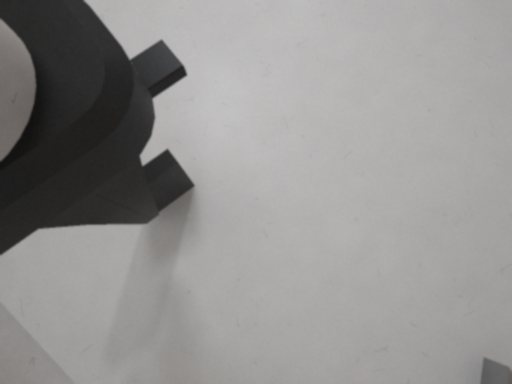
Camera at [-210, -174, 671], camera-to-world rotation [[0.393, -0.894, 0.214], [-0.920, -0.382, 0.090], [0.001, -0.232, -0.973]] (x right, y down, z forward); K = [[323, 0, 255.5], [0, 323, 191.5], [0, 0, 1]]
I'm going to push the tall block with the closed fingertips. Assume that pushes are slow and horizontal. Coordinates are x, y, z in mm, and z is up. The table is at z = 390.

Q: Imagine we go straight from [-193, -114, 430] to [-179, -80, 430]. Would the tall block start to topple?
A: Yes.
